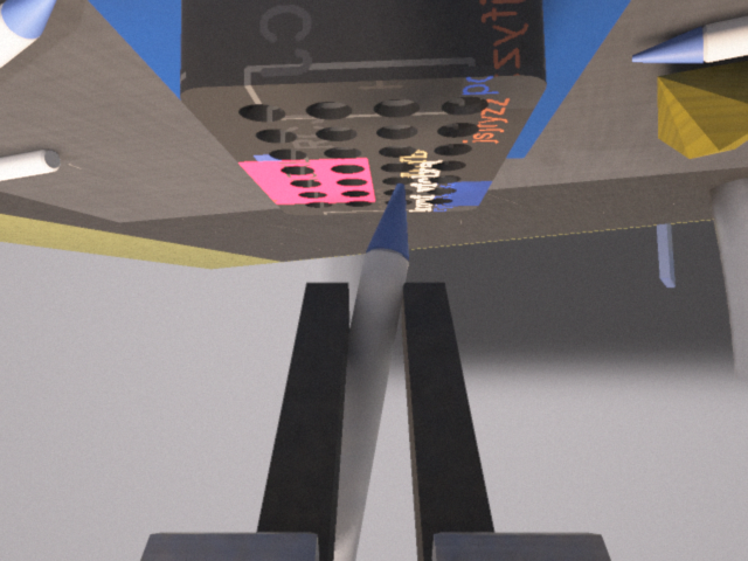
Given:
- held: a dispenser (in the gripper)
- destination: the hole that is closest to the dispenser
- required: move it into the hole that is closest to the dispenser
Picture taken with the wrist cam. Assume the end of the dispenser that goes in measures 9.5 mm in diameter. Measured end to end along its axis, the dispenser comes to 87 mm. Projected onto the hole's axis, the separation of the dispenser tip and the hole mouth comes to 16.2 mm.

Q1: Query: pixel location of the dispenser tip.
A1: [400, 185]

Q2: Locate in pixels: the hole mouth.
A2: [396, 108]

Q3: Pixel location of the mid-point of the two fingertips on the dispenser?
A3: [375, 300]

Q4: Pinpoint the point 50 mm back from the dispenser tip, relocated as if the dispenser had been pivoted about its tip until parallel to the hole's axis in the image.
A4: [405, 411]

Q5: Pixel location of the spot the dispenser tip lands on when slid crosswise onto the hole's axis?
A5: [398, 180]

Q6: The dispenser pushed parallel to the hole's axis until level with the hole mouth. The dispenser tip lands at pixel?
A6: [399, 116]

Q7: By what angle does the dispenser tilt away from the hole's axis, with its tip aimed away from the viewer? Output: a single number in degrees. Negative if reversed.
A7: 14

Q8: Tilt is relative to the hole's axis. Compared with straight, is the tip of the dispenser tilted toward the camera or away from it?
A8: The tip is tilted 14° away from the camera.

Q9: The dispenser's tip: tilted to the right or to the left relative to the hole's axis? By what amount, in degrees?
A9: Right, 11°

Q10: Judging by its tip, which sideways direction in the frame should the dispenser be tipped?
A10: Left

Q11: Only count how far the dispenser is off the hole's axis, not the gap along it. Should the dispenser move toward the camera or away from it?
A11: toward

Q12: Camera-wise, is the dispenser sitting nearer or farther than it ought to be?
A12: farther
